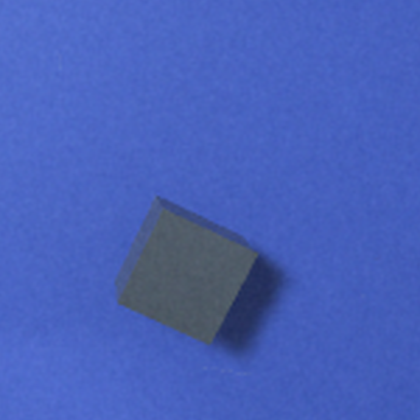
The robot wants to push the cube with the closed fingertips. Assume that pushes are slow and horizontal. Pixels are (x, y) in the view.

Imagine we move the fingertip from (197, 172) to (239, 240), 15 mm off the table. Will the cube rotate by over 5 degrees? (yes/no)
yes
